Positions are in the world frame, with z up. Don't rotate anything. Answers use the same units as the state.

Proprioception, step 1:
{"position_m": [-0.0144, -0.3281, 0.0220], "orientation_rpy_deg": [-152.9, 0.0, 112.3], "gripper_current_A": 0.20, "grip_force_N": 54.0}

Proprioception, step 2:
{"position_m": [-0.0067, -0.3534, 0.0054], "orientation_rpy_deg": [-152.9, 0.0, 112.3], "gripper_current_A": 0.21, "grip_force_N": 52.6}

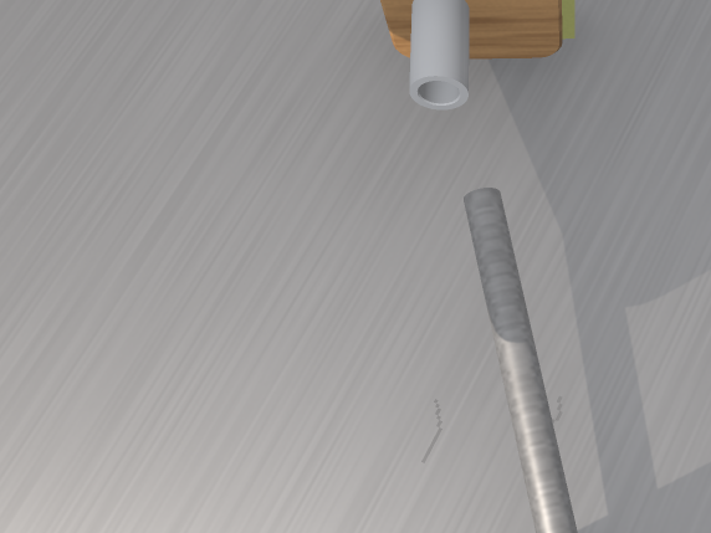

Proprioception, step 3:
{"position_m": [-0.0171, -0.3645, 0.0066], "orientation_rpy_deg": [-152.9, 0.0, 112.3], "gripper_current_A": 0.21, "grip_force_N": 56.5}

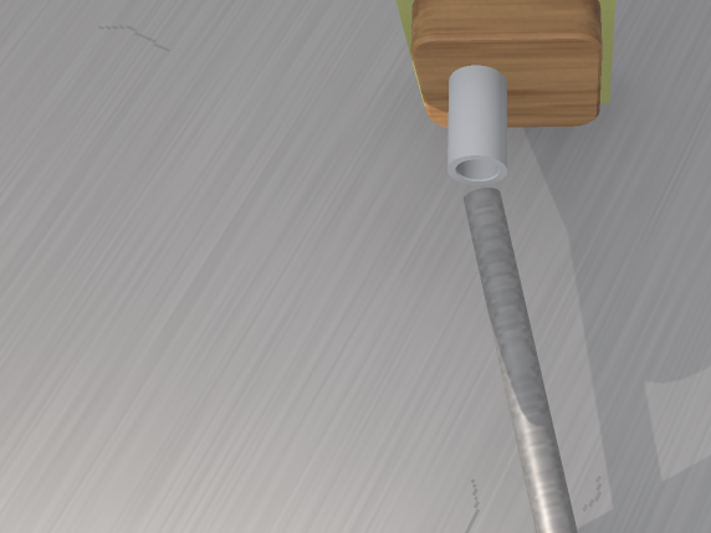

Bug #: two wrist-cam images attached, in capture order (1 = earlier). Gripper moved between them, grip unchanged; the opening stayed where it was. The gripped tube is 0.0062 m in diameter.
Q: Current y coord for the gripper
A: -0.3645 m
